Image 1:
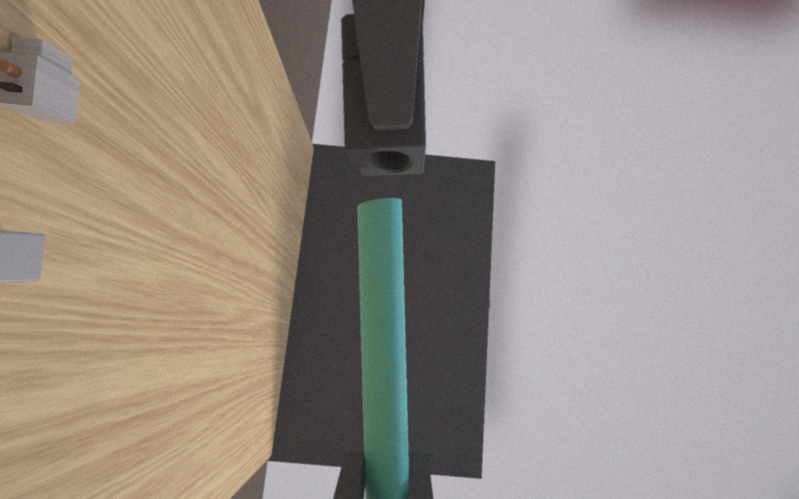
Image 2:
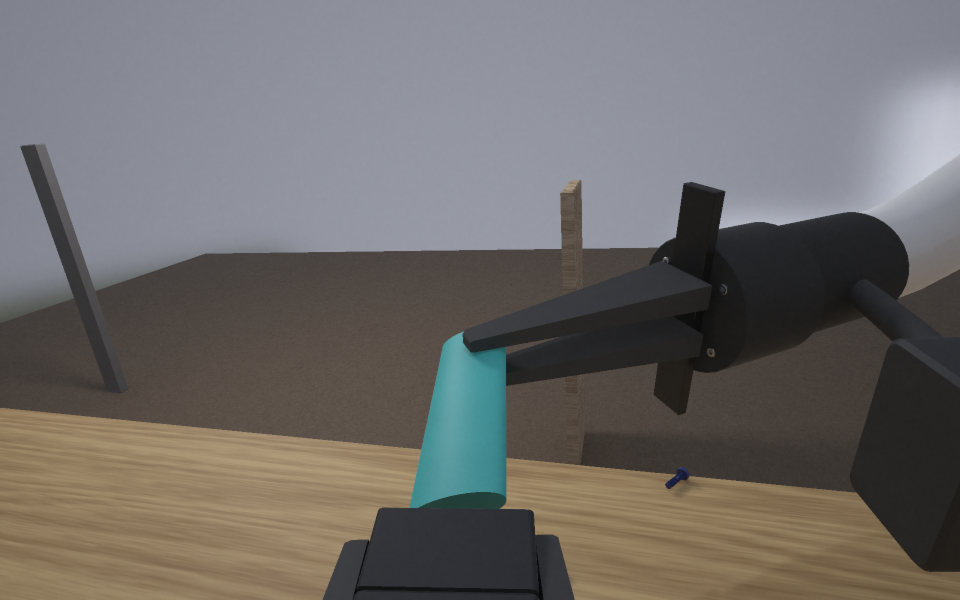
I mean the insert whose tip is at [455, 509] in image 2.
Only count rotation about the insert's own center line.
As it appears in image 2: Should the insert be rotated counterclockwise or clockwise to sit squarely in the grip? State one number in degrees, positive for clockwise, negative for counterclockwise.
19
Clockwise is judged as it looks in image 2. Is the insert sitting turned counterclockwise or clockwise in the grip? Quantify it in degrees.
19° counterclockwise
